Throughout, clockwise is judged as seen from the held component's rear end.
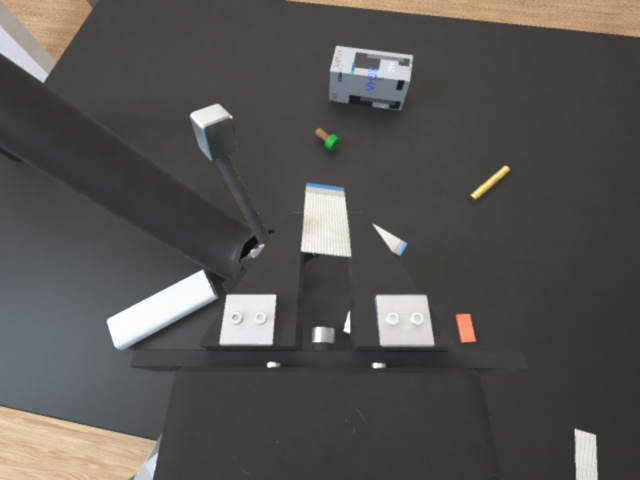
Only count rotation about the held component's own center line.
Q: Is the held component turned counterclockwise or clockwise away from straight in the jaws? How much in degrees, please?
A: clockwise, 9 degrees
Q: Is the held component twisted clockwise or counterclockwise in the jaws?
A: clockwise
